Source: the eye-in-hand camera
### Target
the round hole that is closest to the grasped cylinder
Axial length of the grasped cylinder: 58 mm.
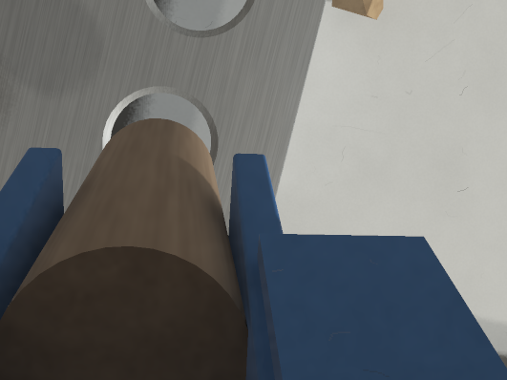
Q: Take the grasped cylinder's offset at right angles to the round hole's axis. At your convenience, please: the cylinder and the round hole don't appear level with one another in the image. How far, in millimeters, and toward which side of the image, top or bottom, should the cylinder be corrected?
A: Toward the top, 1.4 mm
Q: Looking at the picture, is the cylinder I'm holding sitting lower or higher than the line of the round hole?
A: lower
